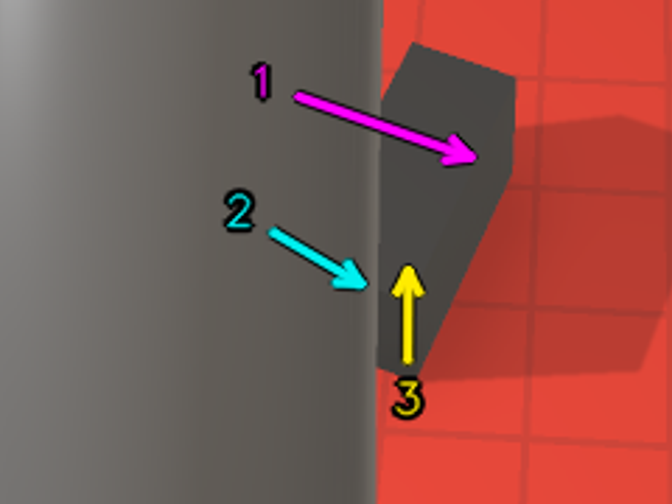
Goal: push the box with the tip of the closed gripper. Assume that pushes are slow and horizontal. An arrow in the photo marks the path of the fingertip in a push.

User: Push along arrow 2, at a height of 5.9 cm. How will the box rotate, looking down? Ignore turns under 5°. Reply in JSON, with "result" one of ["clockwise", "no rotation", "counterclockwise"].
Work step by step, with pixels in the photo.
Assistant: The push goes from (273, 232) to (361, 284).
In the photo, it goes mostly right.
The center of mass is at (413, 212). Projected to the push's height, it's at (411, 184).
The push's line passes below the center of mass.
Pushing right, below the center of mass, turns it counterclockwise.
Answer: {"result": "counterclockwise"}
